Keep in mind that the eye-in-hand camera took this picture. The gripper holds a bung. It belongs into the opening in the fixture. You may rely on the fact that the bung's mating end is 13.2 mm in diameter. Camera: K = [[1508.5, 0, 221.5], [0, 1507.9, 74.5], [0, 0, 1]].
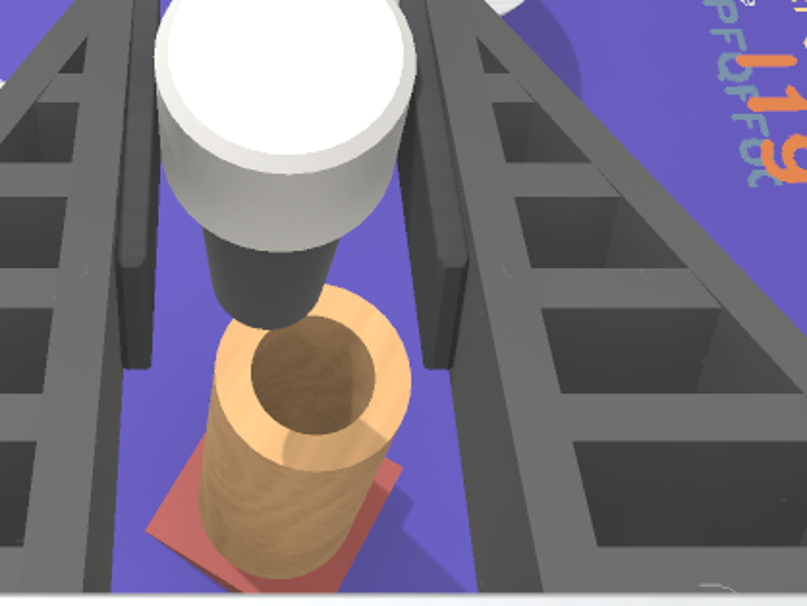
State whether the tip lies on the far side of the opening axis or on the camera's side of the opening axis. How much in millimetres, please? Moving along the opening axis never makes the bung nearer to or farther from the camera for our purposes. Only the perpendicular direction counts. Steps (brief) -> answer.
Tip at (267, 276), opening at (313, 373)
Gap along the axis ≈ 29.5 mm
Pushed straight in, it lands at (247, 382)
Its miss has a component of 24.8 px towards the camera
Scale that way ≈ 8.55 px/mm
Offset = 24.8 / 8.55 = 2.9 mm
Answer: camera's side, 2.9 mm

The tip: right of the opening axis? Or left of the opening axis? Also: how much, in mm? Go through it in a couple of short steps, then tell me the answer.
Tip at (267, 276), opening at (313, 373)
Gap along the axis ≈ 29.5 mm
Pushed straight in, it lands at (247, 382)
Its miss has a component of 62.0 px left
Scale that way ≈ 9.0 px/mm
Offset = 62.0 / 9.0 = 6.9 mm
Answer: left, 6.9 mm

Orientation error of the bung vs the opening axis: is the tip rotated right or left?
right

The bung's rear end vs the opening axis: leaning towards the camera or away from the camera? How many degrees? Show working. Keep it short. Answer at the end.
Tip at (267, 276)
30 mm back along its center line: (278, 132)
If it were straight, that would be at (297, 121)
The difference has a component of 14.3 px towards the camera
At about 11.26 px/mm, that's 14.3 / 11.26 = 1.3 mm
Its rear end leans asin(1.3 / 30) = 2° that way, so its tip points away from the camera
Answer: towards, 2°

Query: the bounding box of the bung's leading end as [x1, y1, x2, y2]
[211, 225, 323, 329]

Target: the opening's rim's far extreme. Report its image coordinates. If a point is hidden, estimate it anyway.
(326, 317)

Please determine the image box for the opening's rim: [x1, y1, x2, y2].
[251, 315, 375, 434]

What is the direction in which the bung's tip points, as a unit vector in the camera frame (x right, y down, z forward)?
[0.00, 0.49, 0.87]

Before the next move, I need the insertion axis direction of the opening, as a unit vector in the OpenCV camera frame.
[-0.05, 0.51, 0.86]
